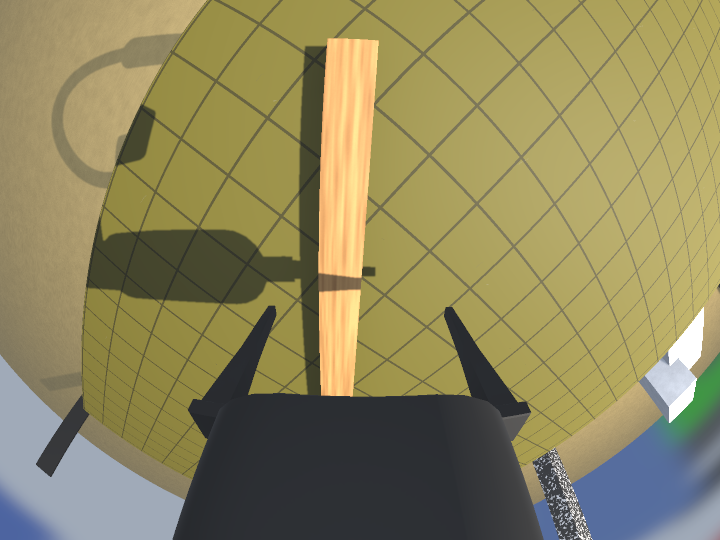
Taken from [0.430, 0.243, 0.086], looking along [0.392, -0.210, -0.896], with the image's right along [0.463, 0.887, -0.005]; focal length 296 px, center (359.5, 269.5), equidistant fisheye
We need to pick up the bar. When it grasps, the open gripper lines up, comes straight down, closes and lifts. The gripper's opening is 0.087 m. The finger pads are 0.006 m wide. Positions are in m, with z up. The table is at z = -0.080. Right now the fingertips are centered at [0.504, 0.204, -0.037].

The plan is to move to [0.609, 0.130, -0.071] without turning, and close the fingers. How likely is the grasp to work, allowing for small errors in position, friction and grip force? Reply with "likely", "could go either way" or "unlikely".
likely

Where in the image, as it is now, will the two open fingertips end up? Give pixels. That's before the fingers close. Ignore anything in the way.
[291, 407] and [391, 409]

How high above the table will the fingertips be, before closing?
0.009 m
